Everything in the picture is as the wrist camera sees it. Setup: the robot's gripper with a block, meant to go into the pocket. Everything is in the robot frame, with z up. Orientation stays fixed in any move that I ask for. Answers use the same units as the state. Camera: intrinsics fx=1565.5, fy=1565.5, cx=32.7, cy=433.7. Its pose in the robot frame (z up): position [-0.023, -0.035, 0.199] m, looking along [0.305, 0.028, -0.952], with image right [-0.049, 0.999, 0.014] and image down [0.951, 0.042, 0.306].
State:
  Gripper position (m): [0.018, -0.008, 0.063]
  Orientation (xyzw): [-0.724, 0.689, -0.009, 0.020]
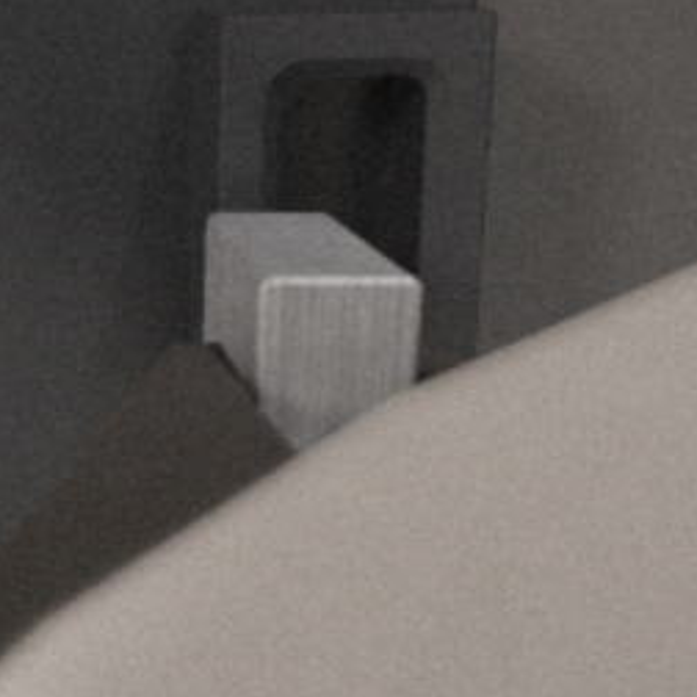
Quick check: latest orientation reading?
[-0.724, 0.689, -0.009, 0.020]
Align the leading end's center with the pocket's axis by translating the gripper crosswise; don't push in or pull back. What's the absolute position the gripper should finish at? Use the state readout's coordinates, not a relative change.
[0.007, 0.003, 0.063]
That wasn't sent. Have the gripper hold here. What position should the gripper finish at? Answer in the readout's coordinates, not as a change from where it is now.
[0.018, -0.008, 0.063]
